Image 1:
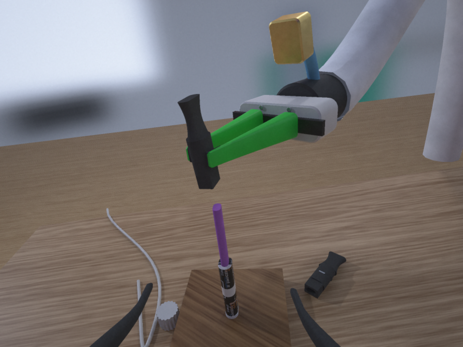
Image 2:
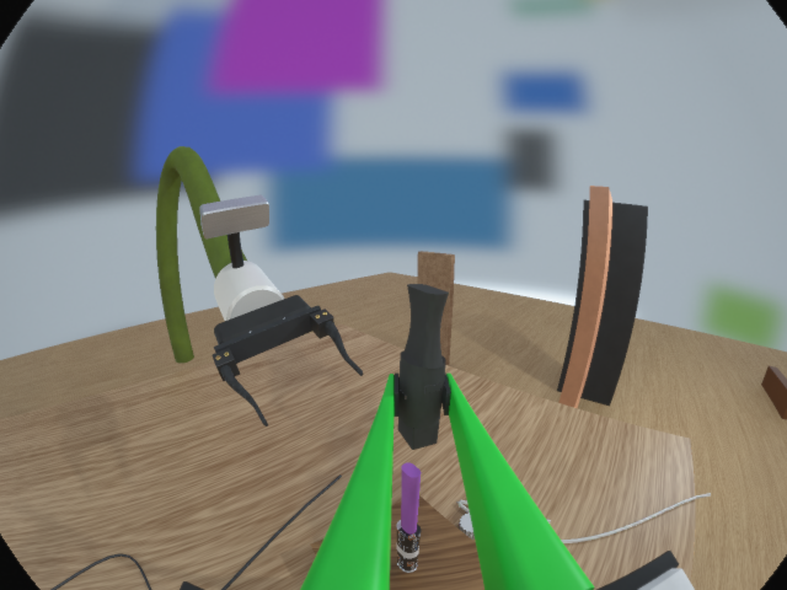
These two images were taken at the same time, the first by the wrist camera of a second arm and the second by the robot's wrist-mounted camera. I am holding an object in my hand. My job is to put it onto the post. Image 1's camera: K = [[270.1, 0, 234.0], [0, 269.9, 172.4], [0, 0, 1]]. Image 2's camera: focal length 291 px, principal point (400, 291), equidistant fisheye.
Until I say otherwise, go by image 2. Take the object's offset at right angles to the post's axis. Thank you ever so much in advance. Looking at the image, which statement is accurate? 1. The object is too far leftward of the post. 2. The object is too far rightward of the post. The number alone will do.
2
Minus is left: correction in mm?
-2.3 mm
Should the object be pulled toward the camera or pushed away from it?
pulled
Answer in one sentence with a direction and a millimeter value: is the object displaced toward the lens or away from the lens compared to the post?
It is displaced 2.0 mm away from the lens.
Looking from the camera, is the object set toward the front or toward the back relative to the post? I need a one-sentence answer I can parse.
It is set toward the back.
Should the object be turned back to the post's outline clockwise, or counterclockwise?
counterclockwise
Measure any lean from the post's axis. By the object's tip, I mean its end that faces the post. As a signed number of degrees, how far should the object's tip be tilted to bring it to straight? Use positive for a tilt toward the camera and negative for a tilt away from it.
-4°
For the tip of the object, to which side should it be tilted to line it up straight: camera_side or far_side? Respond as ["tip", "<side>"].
["tip", "far_side"]
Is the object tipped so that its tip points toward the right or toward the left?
Its tip points toward the left.
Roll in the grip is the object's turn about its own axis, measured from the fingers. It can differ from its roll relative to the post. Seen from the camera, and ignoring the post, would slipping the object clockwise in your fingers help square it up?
Yes
